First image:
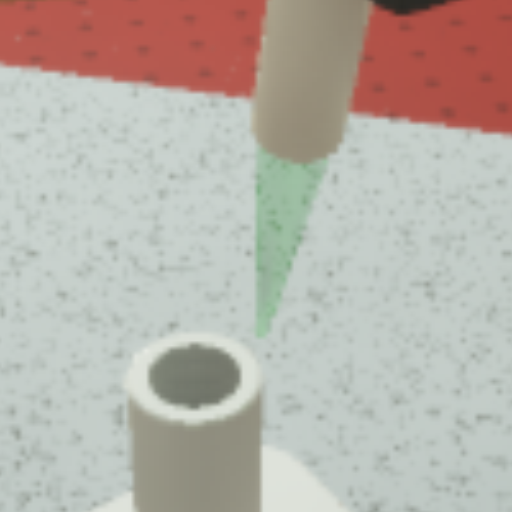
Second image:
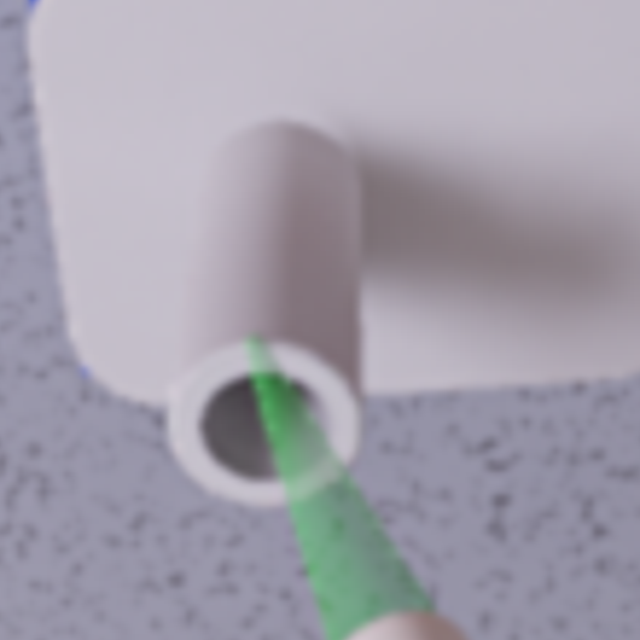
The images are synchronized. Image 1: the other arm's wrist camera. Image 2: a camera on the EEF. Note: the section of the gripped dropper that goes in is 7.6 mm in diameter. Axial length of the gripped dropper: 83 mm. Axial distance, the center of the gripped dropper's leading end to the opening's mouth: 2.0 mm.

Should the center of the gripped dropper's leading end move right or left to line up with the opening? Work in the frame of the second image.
right
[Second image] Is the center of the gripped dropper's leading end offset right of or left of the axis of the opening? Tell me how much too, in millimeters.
left, 1 mm
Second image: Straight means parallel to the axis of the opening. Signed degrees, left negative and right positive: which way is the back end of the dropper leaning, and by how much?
+16°
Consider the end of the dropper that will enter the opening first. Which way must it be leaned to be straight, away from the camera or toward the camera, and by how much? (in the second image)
Away from the camera, 2°
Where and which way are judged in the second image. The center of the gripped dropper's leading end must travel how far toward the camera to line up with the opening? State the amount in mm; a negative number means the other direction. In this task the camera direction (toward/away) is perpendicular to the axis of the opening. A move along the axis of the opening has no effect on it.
-9
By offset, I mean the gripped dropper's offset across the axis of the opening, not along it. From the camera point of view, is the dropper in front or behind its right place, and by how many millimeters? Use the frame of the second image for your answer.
In front, 9 mm
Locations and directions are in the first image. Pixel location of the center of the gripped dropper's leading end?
[261, 332]
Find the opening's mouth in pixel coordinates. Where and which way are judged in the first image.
[194, 375]
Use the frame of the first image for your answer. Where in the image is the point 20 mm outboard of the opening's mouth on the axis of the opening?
[190, 239]
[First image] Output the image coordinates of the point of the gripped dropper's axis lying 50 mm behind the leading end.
[313, 38]
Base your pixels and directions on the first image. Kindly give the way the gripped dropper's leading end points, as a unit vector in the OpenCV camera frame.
[-0.09, 0.61, 0.79]
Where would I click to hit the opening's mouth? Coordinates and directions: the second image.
[266, 428]
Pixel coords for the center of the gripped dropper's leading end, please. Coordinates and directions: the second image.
[254, 341]
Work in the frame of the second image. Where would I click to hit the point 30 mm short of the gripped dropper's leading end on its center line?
[366, 592]
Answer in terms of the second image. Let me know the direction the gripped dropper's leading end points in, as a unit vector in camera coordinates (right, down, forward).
[-0.40, -0.55, 0.73]
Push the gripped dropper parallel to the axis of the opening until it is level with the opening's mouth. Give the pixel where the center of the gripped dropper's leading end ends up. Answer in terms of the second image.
[255, 328]
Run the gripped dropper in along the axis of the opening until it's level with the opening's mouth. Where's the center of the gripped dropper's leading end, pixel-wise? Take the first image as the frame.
[261, 344]
